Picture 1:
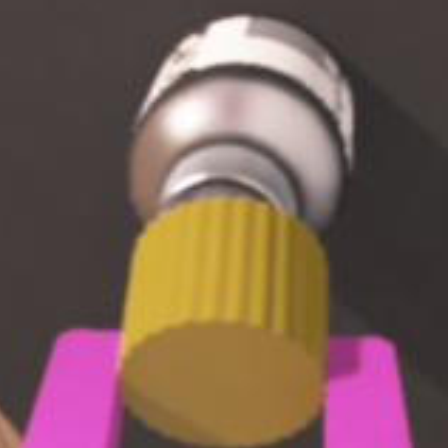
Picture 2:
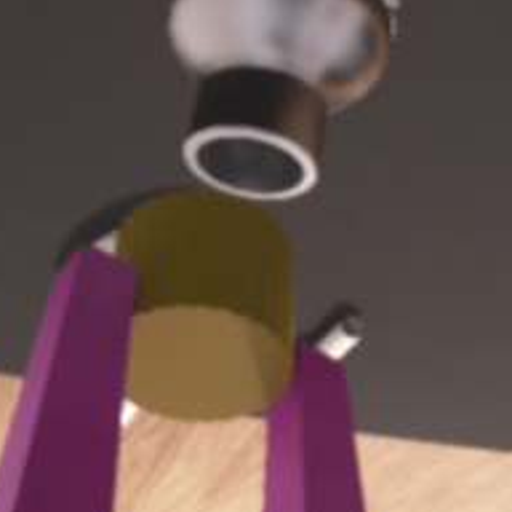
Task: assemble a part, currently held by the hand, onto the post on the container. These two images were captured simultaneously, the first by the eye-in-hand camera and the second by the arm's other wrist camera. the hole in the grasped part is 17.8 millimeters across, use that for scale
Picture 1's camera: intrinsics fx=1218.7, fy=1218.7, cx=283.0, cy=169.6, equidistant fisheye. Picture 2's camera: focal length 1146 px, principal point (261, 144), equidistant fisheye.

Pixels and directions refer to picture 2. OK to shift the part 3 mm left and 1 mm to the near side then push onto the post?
Not yet. That move goes the wrong way. Swing the part's tail end 6 degrees left and 18 degrees to the far side, pivoting on its leading end. Move the part 3 mm right and 1 mm to the near side. Then guide it straight on.
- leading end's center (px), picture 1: (230, 266)
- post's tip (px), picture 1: (221, 238)
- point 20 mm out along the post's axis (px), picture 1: (201, 318)
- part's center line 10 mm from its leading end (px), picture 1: (225, 333)
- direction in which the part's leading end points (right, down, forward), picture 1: [0.02, -0.67, 0.74]
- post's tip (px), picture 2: (250, 166)
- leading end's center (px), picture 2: (203, 254)
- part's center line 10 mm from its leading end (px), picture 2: (198, 317)
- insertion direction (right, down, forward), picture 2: [0.17, -0.85, 0.50]
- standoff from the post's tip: 13 mm
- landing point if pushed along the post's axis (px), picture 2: (223, 165)
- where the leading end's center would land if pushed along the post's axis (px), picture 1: (240, 219)
